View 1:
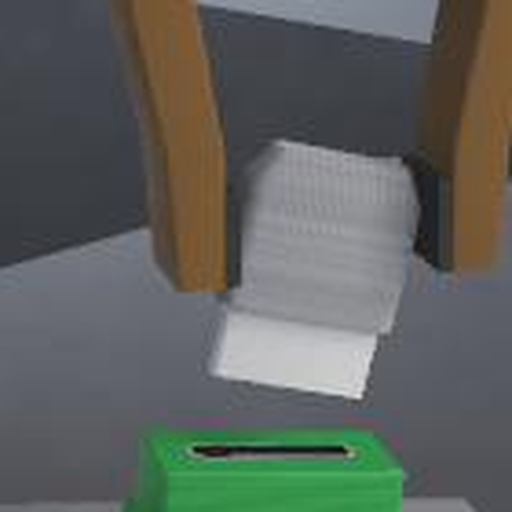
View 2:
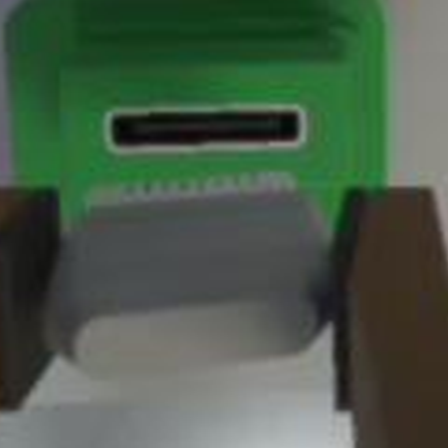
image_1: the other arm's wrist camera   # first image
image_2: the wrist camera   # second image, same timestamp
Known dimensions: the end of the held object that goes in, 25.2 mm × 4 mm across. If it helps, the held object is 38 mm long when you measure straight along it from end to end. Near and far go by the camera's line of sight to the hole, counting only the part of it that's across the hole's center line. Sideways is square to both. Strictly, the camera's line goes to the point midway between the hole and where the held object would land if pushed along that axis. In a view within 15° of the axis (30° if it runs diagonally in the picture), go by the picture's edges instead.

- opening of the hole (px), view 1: x=271, y=450
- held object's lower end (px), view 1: x=284, y=384
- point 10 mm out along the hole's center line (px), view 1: x=276, y=391
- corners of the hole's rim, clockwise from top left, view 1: x=189, y=445, x=342, y=444, x=352, y=455, x=196, y=456
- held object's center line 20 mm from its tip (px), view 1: x=315, y=264
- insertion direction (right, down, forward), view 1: [-0.07, 0.98, 0.20]
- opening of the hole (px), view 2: x=206, y=127
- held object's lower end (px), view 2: x=192, y=193
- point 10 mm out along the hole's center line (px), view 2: x=196, y=152
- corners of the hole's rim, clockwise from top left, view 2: x=110, y=113, x=299, y=108, x=300, y=141, x=111, y=147
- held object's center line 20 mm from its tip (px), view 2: x=195, y=258
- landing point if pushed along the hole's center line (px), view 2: x=206, y=158
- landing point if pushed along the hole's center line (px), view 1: x=277, y=461

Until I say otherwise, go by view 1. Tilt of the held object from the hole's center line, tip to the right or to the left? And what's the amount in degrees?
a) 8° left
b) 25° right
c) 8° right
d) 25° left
a

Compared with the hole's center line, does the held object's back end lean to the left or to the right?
right

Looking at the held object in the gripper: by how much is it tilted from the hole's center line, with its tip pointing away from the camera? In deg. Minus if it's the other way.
-3

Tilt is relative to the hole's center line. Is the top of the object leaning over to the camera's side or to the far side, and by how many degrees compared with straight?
To the far side, 3 degrees.

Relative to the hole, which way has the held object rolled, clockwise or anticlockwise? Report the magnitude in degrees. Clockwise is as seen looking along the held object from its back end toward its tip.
0°

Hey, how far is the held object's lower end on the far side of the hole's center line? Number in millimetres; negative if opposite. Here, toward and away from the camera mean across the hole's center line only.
-4.3

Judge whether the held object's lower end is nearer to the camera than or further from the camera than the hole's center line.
nearer
